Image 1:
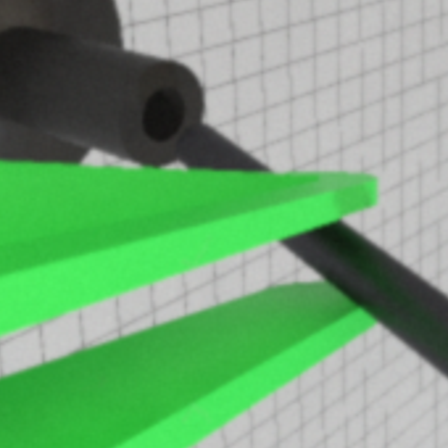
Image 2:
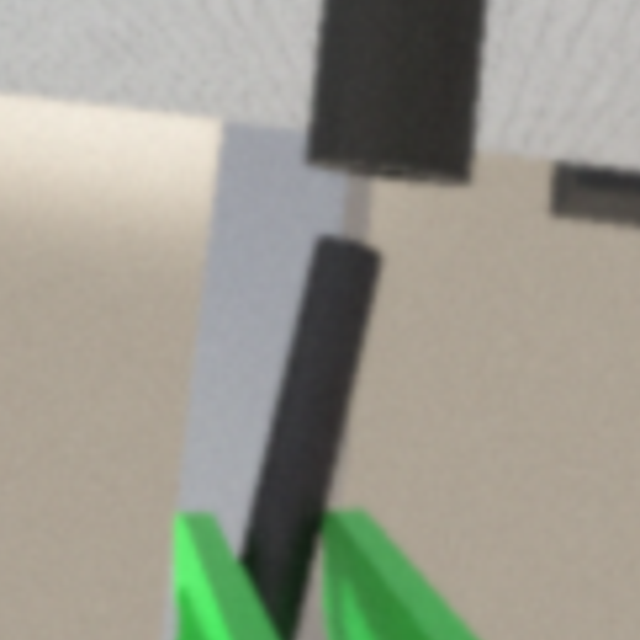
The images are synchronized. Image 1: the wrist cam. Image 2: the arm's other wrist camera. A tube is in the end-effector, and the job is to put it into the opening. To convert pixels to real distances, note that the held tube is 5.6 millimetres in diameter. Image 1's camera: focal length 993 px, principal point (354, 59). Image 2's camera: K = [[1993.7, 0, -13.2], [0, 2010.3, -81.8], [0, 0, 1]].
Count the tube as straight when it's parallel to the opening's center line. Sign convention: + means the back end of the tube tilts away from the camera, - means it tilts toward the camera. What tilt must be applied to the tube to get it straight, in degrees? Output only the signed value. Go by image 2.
+13
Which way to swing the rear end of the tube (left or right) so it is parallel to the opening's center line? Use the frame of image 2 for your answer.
Right
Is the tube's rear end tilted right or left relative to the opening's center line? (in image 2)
Left
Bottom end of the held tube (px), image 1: (196, 145)
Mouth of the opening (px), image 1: (164, 114)
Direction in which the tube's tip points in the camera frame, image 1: [-0.61, -0.31, 0.73]
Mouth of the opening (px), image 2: (387, 173)
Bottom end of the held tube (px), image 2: (349, 248)
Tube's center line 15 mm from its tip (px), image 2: (306, 434)
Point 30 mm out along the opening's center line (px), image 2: (349, 562)
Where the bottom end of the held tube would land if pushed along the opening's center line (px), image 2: (357, 169)
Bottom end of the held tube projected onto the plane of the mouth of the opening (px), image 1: (161, 134)
